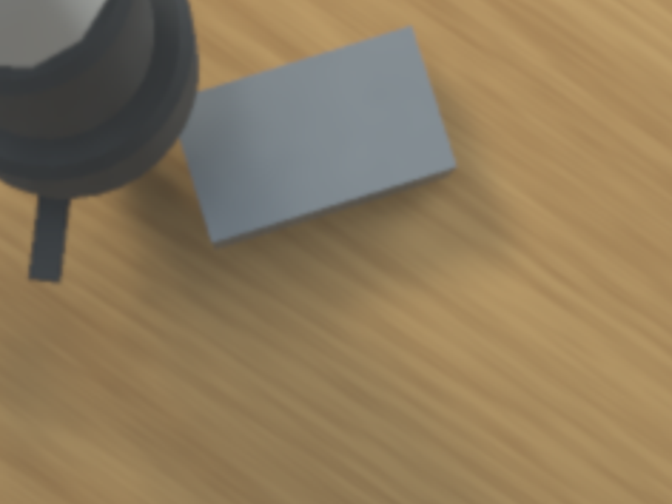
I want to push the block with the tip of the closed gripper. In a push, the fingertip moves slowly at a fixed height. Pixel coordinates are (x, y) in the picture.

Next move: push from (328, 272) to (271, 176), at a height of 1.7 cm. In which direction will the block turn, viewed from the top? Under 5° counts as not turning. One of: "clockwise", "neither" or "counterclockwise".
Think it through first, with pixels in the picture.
In the picture, it goes mostly up.
The center of mass is at (310, 140).
The push's line passes left of the center of mass.
Pushing up, left of the center of mass, turns it clockwise.
Answer: clockwise
